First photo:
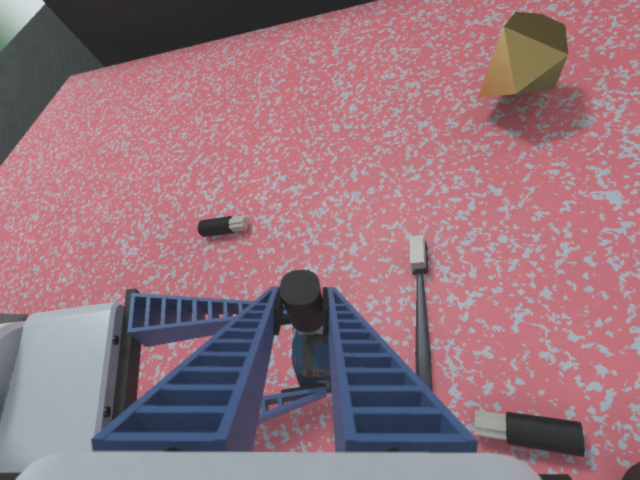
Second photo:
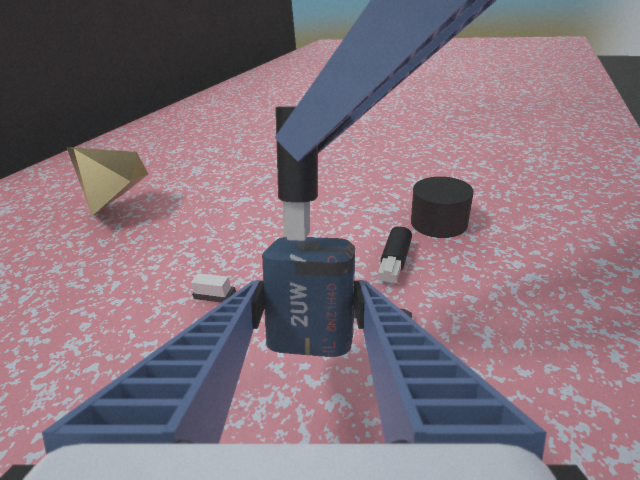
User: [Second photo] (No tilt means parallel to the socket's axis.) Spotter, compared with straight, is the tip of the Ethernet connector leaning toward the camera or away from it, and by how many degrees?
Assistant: Away from the camera, 3°
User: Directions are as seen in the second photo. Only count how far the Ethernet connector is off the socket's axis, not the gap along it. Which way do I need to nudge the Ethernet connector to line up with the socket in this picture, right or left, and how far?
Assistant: Right, 4.3 mm
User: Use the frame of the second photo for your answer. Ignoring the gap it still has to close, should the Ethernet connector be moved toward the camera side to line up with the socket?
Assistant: No
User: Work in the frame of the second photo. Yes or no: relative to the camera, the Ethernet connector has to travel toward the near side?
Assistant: No
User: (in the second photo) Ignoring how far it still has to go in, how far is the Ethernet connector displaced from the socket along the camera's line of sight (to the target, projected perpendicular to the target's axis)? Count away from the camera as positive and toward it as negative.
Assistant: -2.6 mm
